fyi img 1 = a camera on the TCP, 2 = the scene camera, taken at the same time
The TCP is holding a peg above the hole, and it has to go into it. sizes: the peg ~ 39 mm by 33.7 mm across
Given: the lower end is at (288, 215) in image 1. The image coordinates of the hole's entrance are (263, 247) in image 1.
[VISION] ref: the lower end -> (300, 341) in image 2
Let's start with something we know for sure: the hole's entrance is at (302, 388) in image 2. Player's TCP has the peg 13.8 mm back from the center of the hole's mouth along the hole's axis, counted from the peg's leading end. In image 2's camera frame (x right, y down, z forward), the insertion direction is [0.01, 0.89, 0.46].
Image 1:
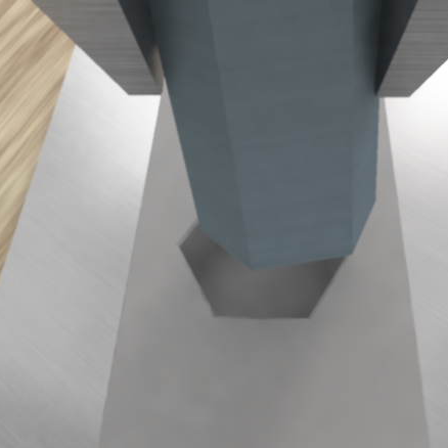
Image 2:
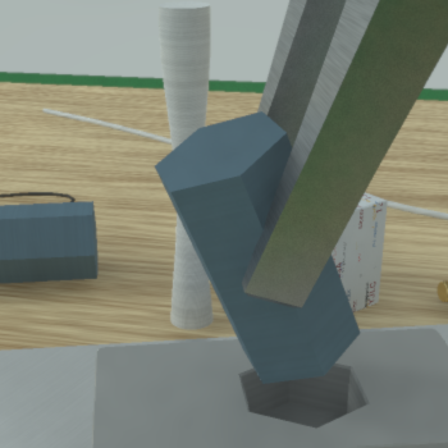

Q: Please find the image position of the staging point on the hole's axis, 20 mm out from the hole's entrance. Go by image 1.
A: (263, 198)

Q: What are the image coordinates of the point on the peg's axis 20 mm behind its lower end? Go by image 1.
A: (279, 129)

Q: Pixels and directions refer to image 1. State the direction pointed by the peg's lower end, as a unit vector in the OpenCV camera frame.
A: [0.12, 0.78, 0.62]

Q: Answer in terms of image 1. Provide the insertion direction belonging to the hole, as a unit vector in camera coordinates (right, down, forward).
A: [0.02, 0.49, 0.87]

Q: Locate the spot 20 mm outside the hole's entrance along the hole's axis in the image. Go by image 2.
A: (304, 333)

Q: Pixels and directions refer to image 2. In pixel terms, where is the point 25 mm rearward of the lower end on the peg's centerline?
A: (274, 281)

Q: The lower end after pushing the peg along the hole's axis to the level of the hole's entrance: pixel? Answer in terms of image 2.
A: (298, 379)

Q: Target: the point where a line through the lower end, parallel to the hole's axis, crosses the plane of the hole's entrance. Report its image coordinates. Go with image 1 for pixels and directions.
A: (286, 247)

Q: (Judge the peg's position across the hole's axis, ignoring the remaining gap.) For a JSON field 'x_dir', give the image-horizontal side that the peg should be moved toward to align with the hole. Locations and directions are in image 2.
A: right

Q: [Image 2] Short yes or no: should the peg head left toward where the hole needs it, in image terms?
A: No

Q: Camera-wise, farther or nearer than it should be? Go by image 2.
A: Farther

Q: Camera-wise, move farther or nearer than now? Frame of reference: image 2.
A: Nearer

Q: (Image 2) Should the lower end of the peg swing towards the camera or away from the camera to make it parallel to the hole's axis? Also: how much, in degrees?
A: 12° towards

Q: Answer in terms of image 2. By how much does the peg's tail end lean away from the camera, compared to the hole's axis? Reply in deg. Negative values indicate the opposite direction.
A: -12

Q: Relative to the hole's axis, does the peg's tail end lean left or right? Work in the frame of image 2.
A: Left

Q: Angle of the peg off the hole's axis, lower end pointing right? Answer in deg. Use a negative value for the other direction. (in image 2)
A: 20

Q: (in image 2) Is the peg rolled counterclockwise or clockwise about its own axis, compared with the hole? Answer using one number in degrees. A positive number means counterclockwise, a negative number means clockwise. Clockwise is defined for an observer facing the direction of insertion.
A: 10

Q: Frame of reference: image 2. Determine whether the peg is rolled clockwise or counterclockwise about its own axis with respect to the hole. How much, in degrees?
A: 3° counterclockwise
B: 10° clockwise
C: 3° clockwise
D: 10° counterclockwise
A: D
